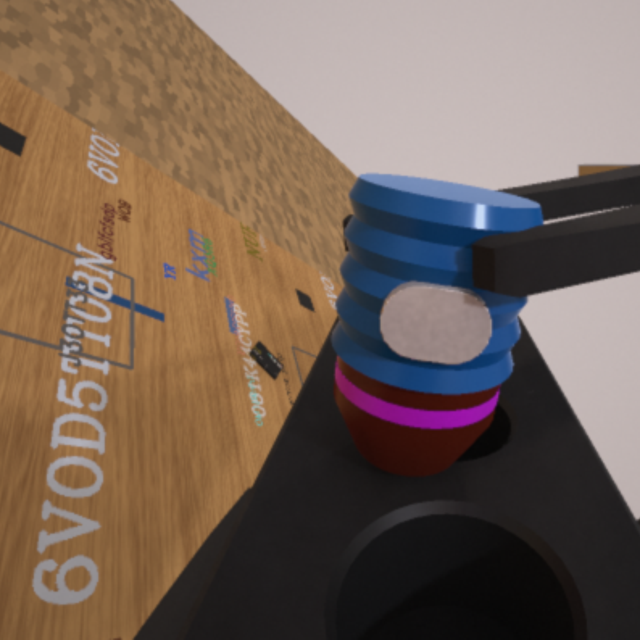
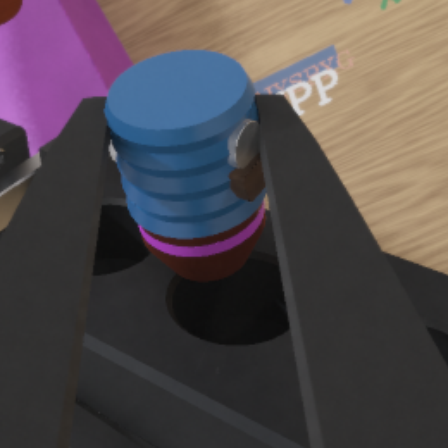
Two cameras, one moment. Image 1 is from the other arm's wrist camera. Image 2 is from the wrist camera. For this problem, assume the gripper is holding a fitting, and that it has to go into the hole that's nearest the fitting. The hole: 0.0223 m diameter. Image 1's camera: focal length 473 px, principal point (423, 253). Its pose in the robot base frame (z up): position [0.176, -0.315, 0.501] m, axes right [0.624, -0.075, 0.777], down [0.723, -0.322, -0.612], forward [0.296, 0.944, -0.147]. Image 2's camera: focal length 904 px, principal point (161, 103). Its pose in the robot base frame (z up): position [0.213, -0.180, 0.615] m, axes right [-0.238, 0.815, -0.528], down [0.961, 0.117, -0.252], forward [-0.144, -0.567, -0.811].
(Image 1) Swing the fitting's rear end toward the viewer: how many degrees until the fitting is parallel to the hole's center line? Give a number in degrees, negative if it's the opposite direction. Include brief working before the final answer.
If it were straight, the fitting would be seen about 56° from end-on
It's seen about 55° from end-on
Its rear end leans 56 - 55 = 1° toward the viewer, so its leading end points away from the viewer
So: -1
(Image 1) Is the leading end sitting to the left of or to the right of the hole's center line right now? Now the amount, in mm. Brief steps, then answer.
Leading end at (406, 439), hole at (441, 413)
Gap along the axis ≈ 1.7 mm
Pushed straight in, it lands at (406, 449)
Its miss has a component of 33.5 px to the left
Scale that way ≈ 6.65 px/mm
Offset = 33.5 / 6.65 = 5.0 mm
So: Left, 5.0 mm
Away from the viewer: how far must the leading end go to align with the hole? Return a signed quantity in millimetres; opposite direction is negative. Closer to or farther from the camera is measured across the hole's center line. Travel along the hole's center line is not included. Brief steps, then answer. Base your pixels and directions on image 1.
Image 1: leading end at (406, 439), hole at (441, 413)
Image 2: leading end at (208, 251), hole at (237, 294)
Let g be the gap along the axis, d the offset away from image 1's camera, and s the offset to the right in image 1
s ≈ -5.0 mm
In image 1 it looks -3.7 mm out along the axis: 0.85 g + 0.52 d + 0.02 s = -3.7
In image 2 it looks 7.6 mm out along the axis: 0.76 g - 0.39 d - 0.52 s = 7.6
Solving: g = 1.6 mm, d = -9.6 mm
So: 9.6
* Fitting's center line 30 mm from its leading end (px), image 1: (442, 230)
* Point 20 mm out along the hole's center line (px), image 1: (445, 293)
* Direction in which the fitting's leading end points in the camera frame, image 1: [-0.16, 0.96, 0.23]
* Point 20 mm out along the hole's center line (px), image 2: (232, 196)
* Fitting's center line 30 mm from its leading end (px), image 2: (181, 114)
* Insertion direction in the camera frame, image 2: [0.08, 0.88, 0.47]
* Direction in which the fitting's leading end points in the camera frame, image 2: [0.17, 0.82, 0.55]
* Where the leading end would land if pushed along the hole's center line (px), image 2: (209, 258)
